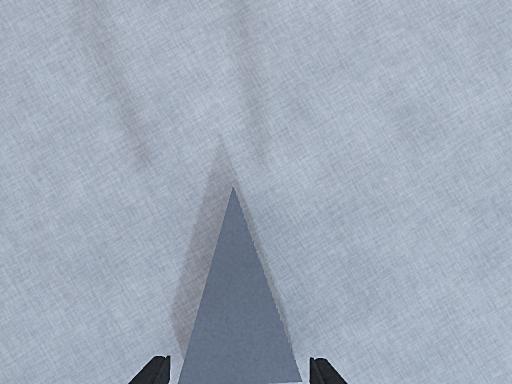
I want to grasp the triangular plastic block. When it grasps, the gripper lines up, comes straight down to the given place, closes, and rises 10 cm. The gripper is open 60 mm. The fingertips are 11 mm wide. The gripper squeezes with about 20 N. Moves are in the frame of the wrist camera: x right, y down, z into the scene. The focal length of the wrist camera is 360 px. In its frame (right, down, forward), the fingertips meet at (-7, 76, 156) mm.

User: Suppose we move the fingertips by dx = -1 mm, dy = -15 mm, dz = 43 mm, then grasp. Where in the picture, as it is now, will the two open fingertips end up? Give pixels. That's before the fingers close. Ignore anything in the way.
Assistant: (186, 301) and (295, 303)

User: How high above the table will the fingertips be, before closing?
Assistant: 37 mm

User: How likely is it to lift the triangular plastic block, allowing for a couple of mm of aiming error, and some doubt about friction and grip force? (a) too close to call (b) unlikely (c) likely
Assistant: b
